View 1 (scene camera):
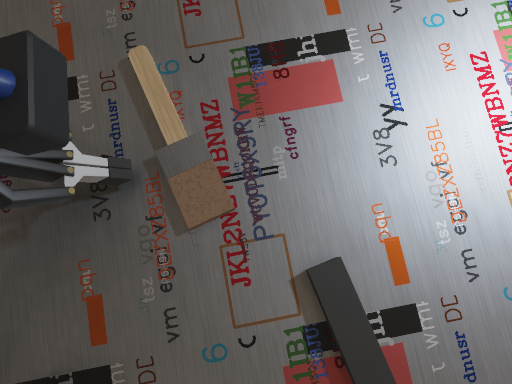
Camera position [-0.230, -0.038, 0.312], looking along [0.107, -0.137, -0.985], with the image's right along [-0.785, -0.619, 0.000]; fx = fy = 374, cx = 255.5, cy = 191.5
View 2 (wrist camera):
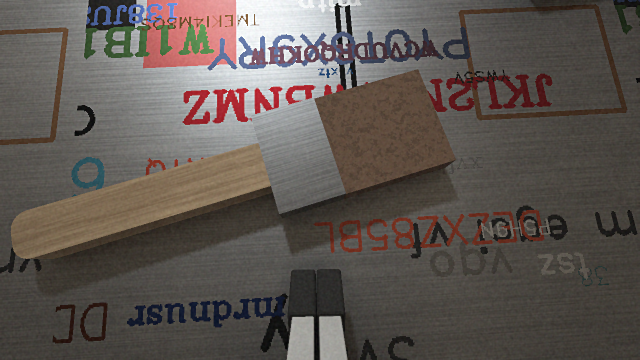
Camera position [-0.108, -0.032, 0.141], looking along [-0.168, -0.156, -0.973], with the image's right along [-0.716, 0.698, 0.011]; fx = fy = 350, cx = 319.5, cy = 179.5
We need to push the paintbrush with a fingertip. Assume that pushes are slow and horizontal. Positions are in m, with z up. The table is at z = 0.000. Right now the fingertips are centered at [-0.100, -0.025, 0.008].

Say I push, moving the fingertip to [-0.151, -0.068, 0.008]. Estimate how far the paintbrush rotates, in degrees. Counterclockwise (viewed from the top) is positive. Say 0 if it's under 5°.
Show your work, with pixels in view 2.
The push goes from [316, 292] to [331, 122].
In view 2, it goes mostly up.
The center of mass is at [271, 166].
The push's line passes right of the center of mass.
Pushing up, right of the center of mass, turns it counterclockwise.
Answer: 23
